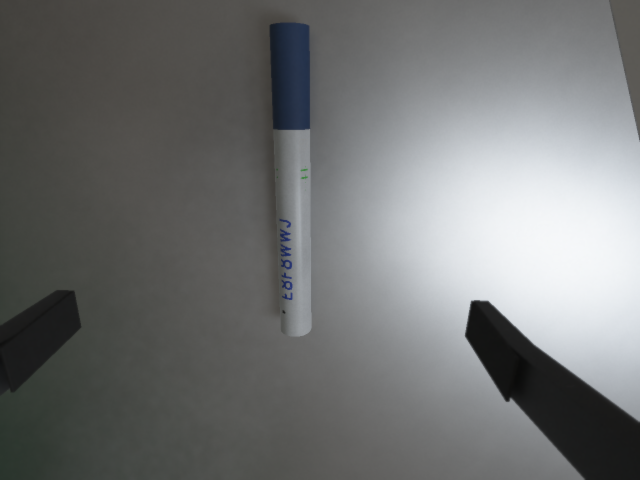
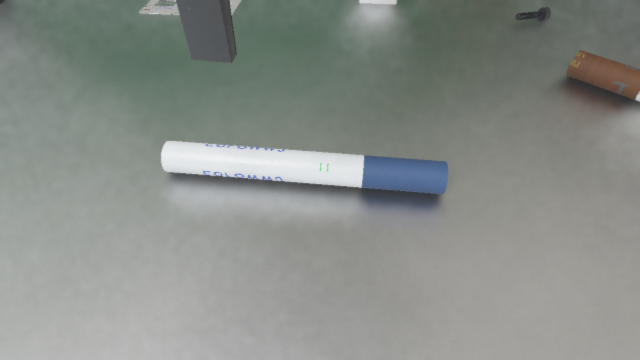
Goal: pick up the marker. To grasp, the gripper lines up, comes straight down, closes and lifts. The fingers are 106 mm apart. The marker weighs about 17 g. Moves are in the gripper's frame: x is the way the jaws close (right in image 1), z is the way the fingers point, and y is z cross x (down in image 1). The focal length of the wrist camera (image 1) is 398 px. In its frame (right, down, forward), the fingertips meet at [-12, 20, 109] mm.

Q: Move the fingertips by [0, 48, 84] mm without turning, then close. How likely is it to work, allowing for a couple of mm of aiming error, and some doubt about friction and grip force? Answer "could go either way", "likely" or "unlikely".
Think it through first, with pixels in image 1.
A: Open fingertips: [188, 311] and [395, 316]
Their height above the table: 8 mm
Way in: clear.
The fingers overlap it by 8 mm from their tips.
Width at the pads: 15 mm
Once gripped, the pads press on it about 5° from head-on.
Weight: about 17 g
Center of mass: [293, 195], 62 mm horizontally from the middle of where it's gripped
The pads can hold that.
Answer: likely
